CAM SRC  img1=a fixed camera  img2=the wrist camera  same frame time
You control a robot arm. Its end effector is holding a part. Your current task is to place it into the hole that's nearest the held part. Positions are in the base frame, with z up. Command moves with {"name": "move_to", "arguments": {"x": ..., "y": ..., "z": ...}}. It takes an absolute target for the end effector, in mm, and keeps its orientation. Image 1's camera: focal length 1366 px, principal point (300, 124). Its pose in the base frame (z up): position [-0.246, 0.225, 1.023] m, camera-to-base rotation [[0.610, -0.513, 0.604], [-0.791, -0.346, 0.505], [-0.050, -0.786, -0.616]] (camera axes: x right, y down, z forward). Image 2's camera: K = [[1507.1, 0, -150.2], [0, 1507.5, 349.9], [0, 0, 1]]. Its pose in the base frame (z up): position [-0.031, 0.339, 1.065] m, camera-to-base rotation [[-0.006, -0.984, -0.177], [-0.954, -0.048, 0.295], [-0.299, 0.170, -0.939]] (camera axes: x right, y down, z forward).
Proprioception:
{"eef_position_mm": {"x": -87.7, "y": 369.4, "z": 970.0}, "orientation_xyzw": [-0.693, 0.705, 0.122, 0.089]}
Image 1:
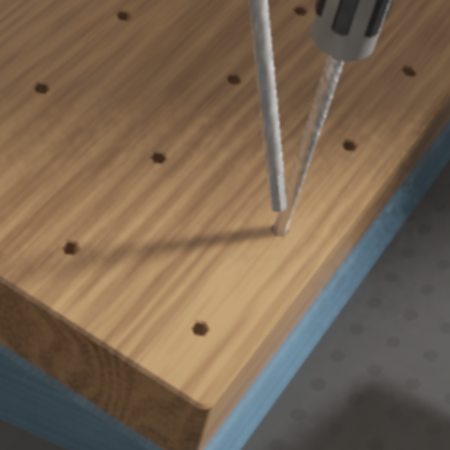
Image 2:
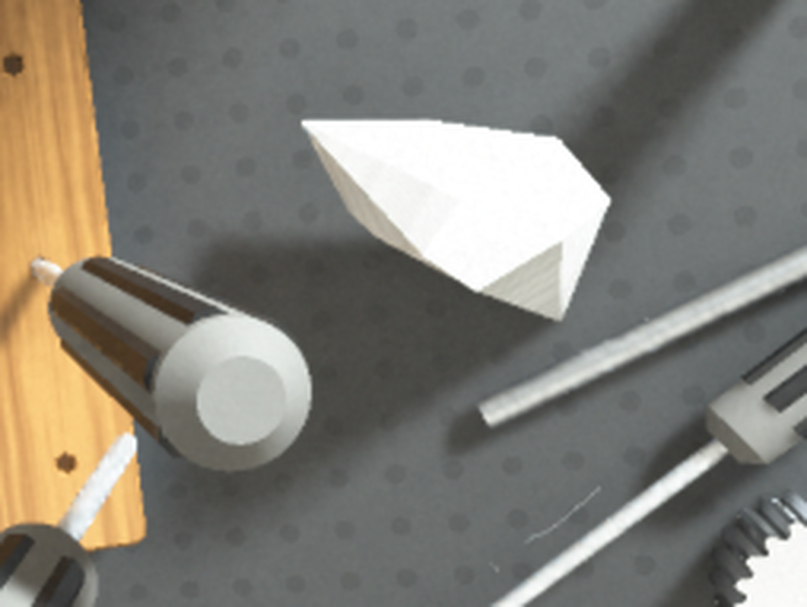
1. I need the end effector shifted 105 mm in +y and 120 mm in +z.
{"name": "move_to", "arguments": {"x": -87.7, "y": 474.4, "z": 1090.0}}
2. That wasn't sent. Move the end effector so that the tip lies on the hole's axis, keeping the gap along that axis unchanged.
{"name": "move_to", "arguments": {"x": -99.0, "y": 373.2, "z": 971.7}}
